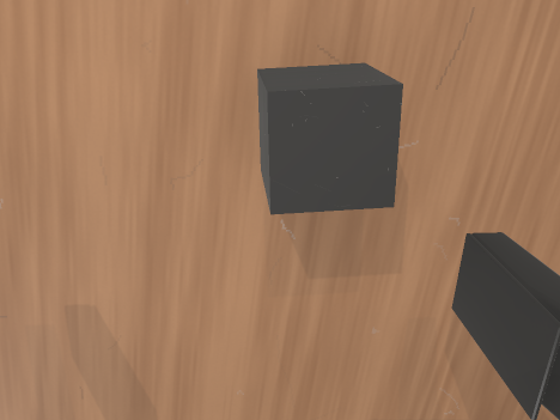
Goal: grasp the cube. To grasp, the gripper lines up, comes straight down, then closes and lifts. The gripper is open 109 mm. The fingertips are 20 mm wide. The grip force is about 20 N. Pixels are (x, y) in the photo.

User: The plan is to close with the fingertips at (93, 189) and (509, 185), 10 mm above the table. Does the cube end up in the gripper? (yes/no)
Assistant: yes
